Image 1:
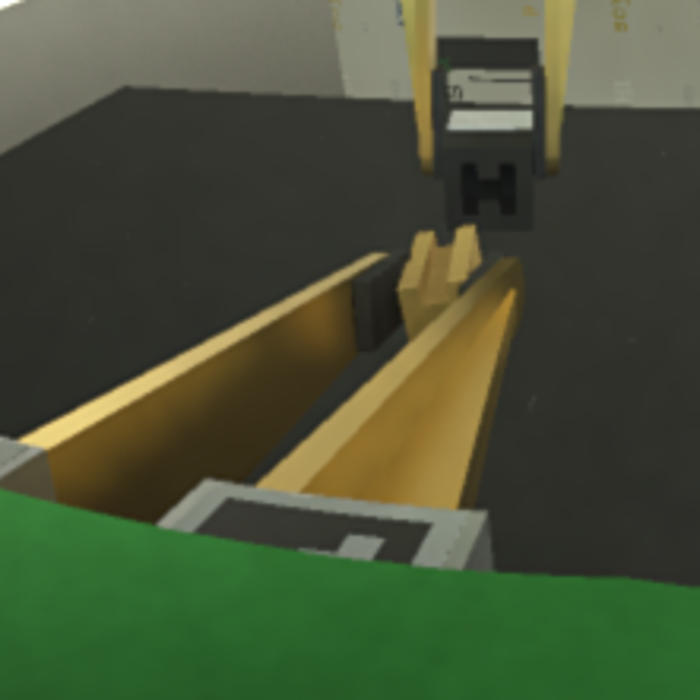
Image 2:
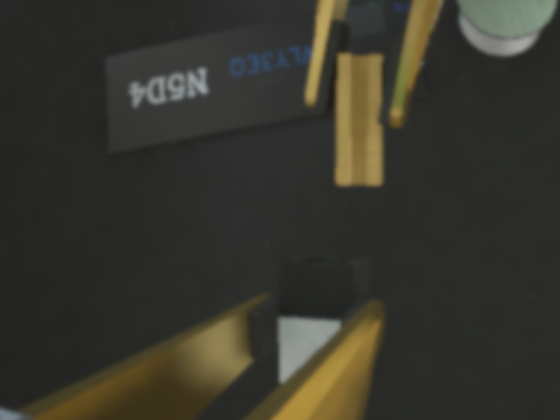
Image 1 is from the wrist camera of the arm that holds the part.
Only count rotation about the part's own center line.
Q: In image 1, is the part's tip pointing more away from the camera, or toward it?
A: Away
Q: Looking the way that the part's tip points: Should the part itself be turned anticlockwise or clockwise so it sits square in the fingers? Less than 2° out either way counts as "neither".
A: Clockwise
